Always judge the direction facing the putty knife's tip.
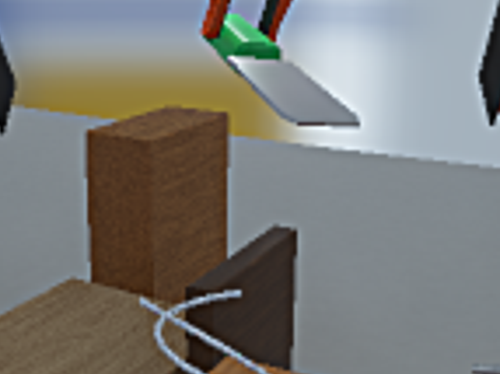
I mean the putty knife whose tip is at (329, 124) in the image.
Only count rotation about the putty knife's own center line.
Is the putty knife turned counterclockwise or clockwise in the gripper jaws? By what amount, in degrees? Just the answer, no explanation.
Counterclockwise, 15.2°
